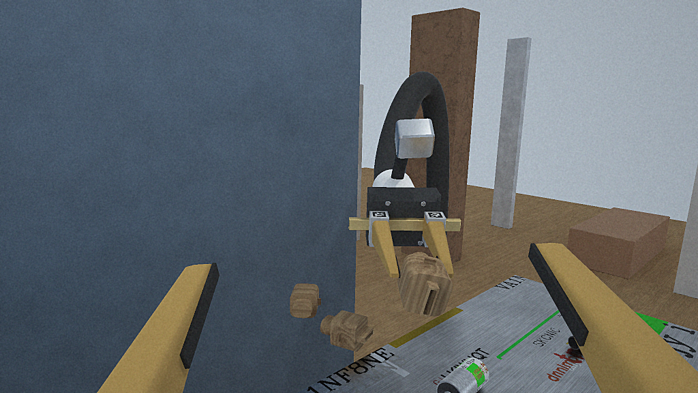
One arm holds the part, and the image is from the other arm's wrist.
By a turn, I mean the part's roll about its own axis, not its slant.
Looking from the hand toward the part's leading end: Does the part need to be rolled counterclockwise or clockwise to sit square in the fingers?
Clockwise
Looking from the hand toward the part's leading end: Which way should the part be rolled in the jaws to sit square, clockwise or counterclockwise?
Clockwise
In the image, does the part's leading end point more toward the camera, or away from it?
Toward
